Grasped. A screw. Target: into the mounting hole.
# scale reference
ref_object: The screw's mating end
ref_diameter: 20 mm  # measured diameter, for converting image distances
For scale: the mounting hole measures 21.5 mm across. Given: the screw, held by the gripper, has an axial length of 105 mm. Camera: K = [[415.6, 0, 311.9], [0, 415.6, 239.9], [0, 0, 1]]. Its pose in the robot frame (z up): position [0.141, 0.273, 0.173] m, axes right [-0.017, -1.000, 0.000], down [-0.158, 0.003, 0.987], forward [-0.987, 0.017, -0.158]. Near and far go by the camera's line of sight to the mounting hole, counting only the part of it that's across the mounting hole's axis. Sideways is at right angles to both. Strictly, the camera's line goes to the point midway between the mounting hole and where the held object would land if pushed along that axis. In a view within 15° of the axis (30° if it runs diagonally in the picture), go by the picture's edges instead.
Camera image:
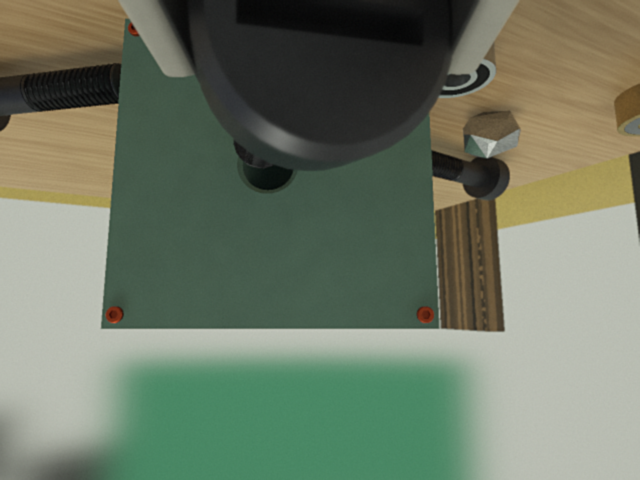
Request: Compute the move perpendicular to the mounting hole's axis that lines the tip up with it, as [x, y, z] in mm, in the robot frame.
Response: [0.0, -1.7, 3.6]

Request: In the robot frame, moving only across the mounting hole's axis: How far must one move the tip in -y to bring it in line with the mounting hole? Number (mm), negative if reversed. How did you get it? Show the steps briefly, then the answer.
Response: Move right ≈ 0.3 mm, along [0.00, -0.94, -0.34]
Move away from the camera ≈ -3.9 mm, along [0.00, 0.34, -0.94]
y: 0.3 × -0.94 + -3.9 × 0.34 = -1.6 mm
So: 1.6

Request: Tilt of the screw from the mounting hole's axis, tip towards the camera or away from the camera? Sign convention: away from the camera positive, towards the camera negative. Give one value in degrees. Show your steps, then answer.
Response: Tip at (259, 142)
50 mm back along its center line: (277, 112)
If it were straight, that would be at (231, 67)
The difference has a component of 51.3 px towards the camera
At about 3.53 px/mm, that's 51.3 / 3.53 = 14.5 mm
Its back end leans asin(14.5 / 50) = 17° that way, so its tip points away from the camera
So: 17

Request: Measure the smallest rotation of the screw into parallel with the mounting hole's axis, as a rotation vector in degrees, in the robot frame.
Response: [0, 13, 14]

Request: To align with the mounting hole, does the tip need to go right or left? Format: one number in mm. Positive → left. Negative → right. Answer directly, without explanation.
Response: -0.3

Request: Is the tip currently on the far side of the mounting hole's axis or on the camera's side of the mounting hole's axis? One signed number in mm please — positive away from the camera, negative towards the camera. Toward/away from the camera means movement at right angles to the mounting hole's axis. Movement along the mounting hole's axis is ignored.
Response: 3.9

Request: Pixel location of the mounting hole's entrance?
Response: (267, 163)

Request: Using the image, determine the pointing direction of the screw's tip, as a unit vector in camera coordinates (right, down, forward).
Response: [-0.22, -0.07, 0.97]

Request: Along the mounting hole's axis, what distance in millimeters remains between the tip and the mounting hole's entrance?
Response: 13.8 mm

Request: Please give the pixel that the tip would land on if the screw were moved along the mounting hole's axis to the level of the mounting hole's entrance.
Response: (264, 155)
